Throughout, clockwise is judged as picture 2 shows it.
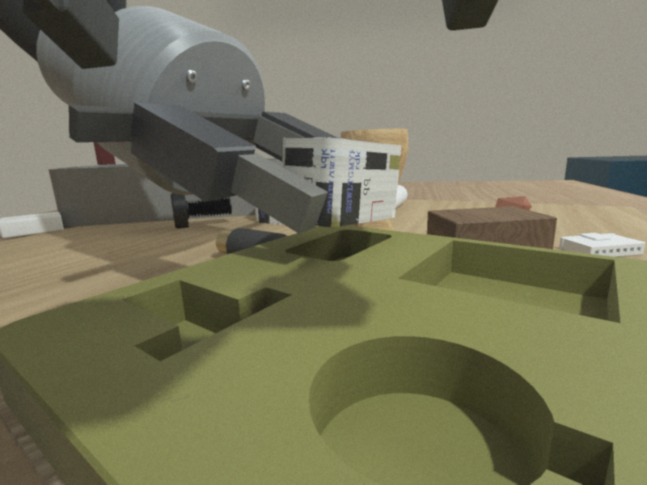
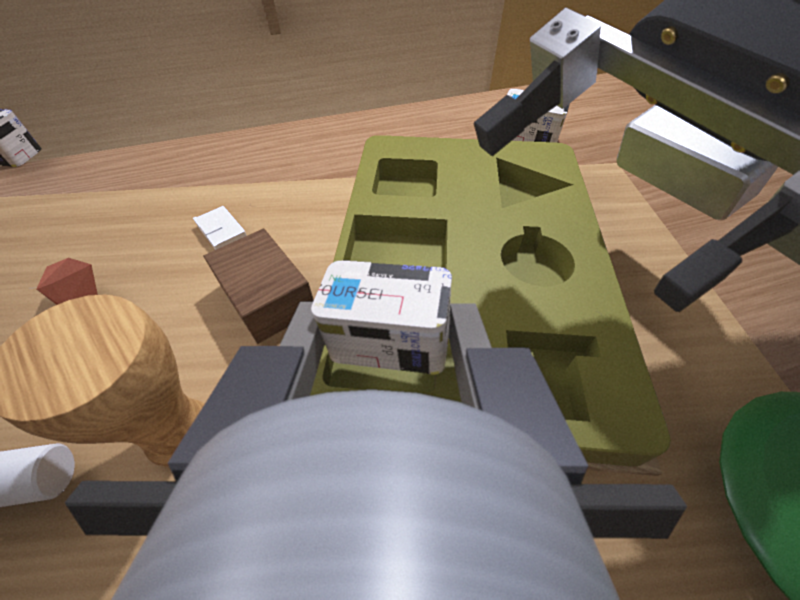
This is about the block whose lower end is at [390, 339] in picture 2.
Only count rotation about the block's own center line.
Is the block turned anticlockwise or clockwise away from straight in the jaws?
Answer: Clockwise
